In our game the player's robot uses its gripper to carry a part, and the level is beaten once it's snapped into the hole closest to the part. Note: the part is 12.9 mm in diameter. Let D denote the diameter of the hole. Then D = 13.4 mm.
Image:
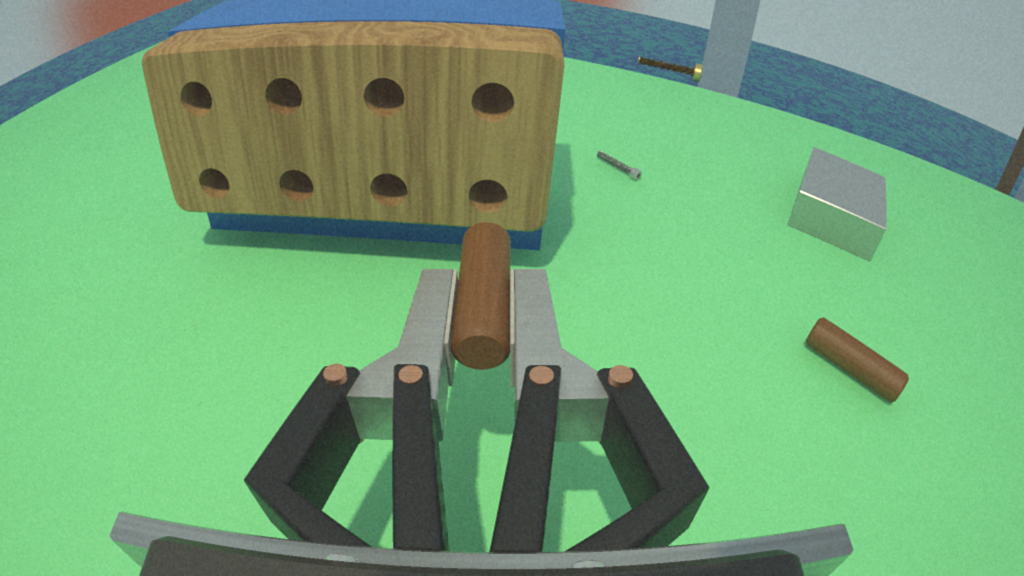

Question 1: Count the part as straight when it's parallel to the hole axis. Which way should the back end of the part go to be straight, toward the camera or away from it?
Away from the camera, by 2°.
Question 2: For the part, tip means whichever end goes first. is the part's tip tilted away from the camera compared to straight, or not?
yes
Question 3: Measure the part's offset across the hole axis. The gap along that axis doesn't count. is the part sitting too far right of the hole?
yes
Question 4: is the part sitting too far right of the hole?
yes
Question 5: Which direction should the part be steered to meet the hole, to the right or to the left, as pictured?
It should be steered to the left.
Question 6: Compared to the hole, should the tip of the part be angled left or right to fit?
Right.
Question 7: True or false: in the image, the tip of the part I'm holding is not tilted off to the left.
False
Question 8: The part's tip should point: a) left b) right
b
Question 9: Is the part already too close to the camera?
Yes
